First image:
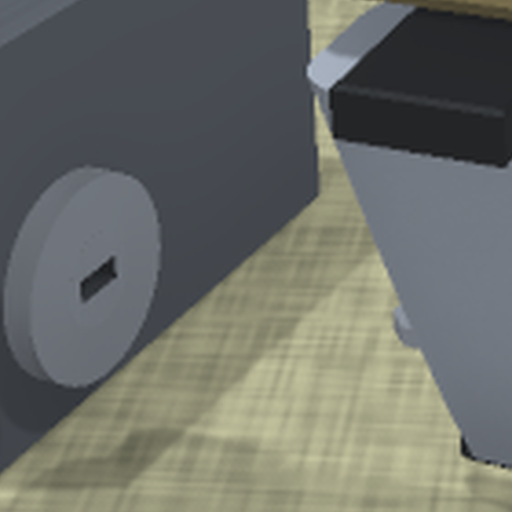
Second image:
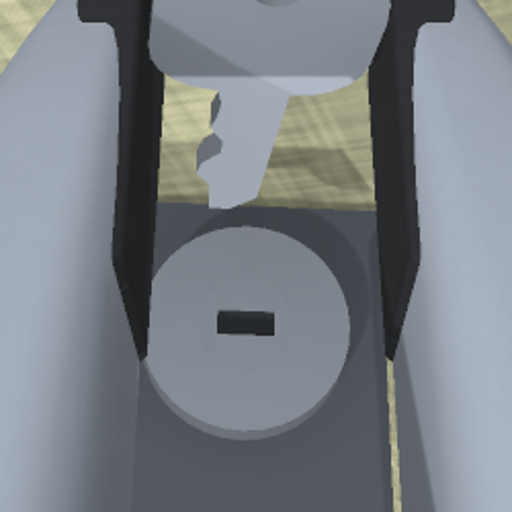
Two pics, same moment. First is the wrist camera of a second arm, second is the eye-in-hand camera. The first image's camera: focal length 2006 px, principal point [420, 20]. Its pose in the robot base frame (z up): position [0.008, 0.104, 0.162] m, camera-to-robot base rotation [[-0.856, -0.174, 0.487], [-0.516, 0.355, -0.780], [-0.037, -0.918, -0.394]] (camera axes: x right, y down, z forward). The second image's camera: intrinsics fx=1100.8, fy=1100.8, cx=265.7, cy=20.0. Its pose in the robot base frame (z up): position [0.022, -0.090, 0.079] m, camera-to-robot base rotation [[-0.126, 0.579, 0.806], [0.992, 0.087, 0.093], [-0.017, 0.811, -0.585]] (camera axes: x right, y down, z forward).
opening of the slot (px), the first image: [98, 279]
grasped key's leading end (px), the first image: [397, 315]
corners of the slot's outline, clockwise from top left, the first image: [79, 282], [114, 255], [116, 277], [82, 305]
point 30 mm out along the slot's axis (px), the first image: [286, 327]
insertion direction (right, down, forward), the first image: [-0.89, -0.15, 0.44]
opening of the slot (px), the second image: [245, 323]
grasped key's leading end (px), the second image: [218, 196]
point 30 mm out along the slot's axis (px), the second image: [257, 232]
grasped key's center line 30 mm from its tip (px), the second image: [259, 41]
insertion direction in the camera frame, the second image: [-0.06, 0.58, 0.81]
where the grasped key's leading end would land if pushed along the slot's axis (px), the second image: [210, 339]
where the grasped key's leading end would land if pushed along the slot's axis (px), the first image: [117, 247]
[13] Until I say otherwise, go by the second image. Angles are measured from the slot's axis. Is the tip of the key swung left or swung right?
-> It's swung left.
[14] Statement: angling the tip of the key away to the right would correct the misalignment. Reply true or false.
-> true
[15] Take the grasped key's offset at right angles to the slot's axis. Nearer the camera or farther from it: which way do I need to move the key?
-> Farther from it.
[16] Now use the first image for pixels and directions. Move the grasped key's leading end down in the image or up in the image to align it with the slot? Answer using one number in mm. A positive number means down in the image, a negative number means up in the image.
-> +4.9
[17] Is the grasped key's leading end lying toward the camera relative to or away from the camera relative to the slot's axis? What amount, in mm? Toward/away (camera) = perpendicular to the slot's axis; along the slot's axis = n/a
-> away, 2.5 mm
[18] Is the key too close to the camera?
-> No.
